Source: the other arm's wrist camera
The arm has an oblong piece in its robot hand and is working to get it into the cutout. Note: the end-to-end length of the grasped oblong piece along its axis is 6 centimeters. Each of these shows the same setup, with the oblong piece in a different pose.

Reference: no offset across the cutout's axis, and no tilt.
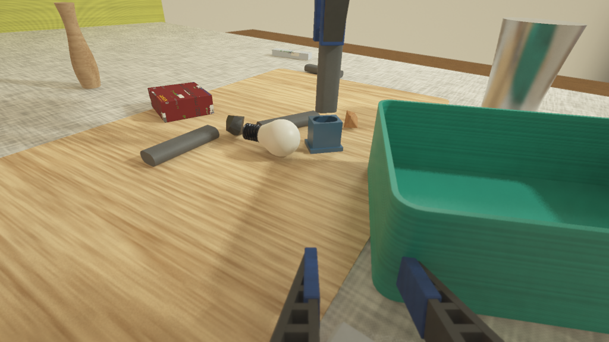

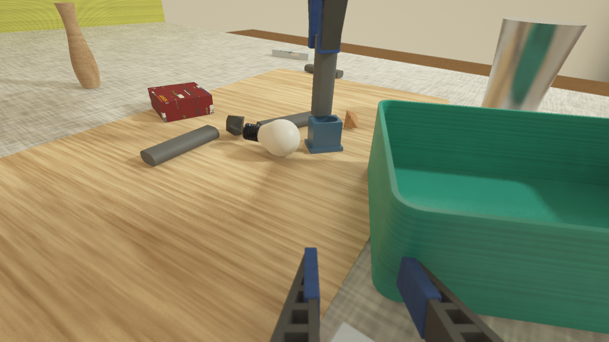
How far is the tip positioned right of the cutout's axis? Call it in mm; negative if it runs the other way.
-3.8

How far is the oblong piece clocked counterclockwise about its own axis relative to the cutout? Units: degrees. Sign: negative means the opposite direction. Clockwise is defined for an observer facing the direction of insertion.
+1

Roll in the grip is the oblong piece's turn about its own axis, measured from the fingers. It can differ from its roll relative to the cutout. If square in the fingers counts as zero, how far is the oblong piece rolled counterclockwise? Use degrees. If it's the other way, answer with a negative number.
-6

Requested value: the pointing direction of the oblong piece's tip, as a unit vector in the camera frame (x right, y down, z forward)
[-0.05, 0.82, 0.56]

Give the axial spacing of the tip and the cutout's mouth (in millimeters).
1.0
